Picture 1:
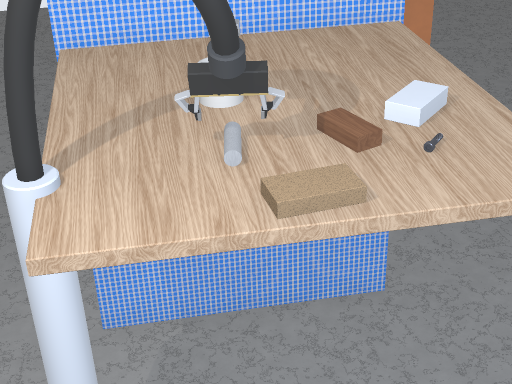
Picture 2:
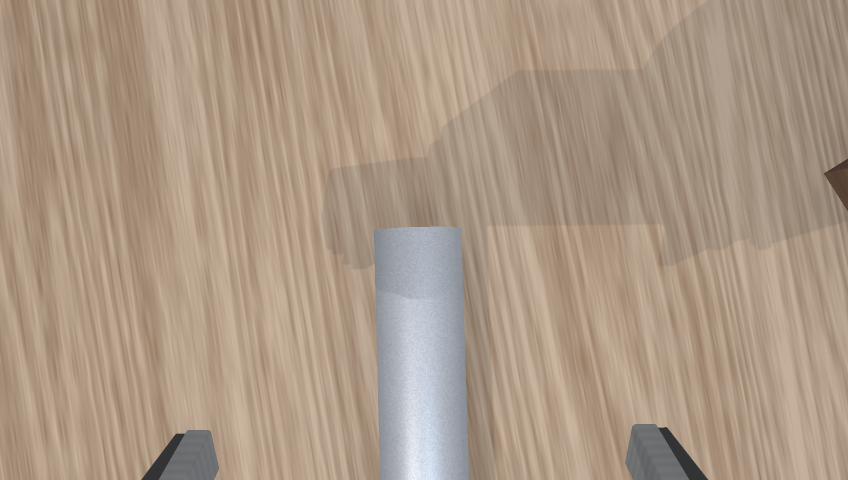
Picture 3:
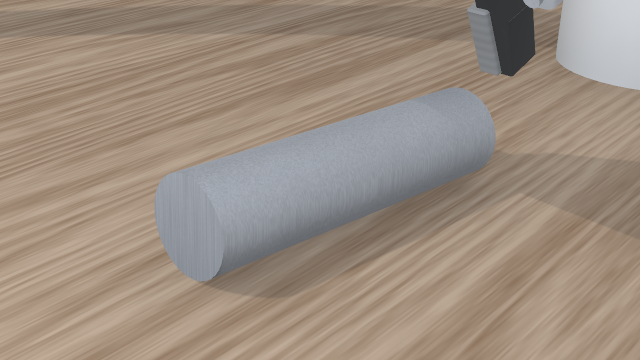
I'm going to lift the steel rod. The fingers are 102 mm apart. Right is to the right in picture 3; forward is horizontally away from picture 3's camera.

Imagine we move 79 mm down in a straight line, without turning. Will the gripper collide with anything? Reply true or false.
true
